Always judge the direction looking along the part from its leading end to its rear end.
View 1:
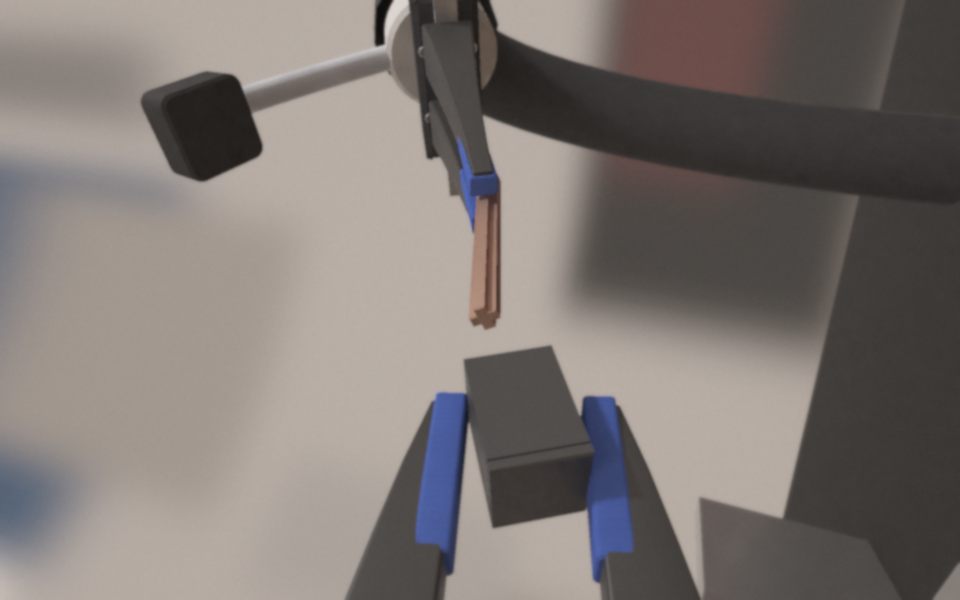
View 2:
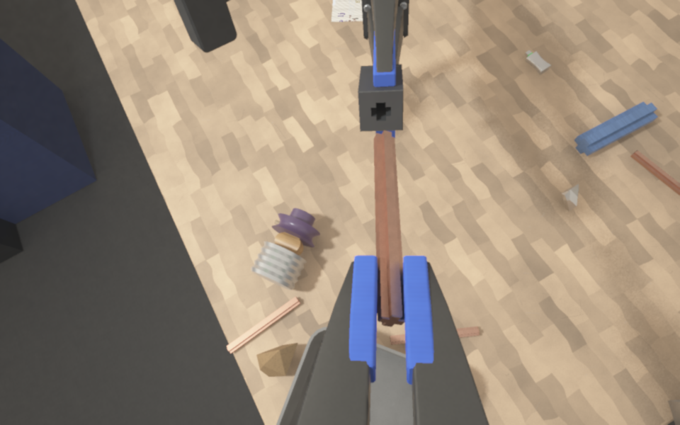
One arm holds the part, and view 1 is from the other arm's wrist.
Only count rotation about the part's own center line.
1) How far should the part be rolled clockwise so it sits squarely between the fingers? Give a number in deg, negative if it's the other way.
22
